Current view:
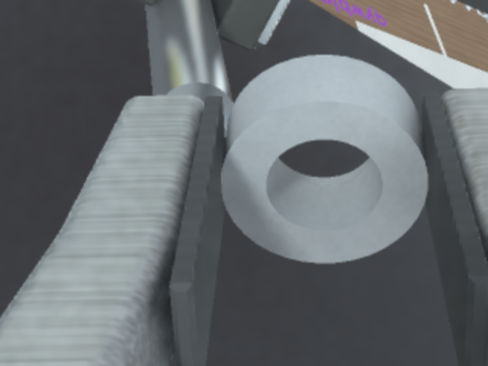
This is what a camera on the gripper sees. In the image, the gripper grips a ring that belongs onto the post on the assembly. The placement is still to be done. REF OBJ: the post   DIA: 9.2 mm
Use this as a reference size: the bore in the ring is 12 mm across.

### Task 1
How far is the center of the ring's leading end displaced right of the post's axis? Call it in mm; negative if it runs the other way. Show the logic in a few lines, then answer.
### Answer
Leading end at [323, 134], post at [195, 117]
Gap along the axis ≈ 8.3 mm
Pushed straight on, it lands at [310, 96]
Its miss has a component of 116.6 px right
Scale that way ≈ 8.62 px/mm
Offset = 116.6 / 8.62 = 13.5 mm
=> 13.5

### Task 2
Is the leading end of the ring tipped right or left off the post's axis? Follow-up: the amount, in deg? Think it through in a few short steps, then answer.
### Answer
Leading end at [323, 134]
10 mm back along its center line: [324, 194]
If it were straight, that would be at [342, 188]
The difference has a component of 19.2 px left
At about 9.88 px/mm, that's 19.2 / 9.88 = 1.9 mm
Its tail end leans asin(1.9 / 10) = 11° that way, so its leading end points right
=> right, 11 degrees

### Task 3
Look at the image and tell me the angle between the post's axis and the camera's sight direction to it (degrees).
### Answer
32 degrees

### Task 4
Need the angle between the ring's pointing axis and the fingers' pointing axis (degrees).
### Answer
8 degrees

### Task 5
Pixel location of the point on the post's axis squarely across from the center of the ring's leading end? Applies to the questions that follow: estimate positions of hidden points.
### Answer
[201, 157]
